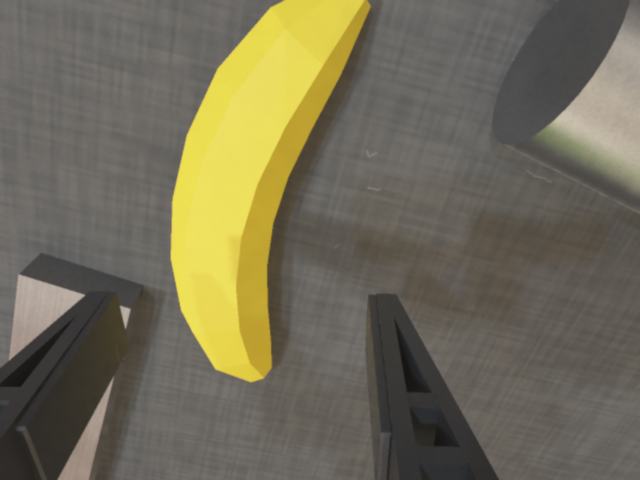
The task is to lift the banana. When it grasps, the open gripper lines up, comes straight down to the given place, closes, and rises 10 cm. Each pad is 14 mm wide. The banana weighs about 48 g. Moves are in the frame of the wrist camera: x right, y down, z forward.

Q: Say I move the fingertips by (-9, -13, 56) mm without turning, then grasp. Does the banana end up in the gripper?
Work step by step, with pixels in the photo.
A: Open fingertips: (163, 248) and (319, 249)
Their height above the table: 4 mm
Way in: clear.
The fingers overlap it by 20 mm from their tips.
Width at the pads: 28 mm
Once gripped, the pads press on it head-on.
Weight: about 48 g
Center of mass: (241, 213), 17 mm horizontally from the middle of where it's gripped
The pads can hold that.
Answer: Yes.
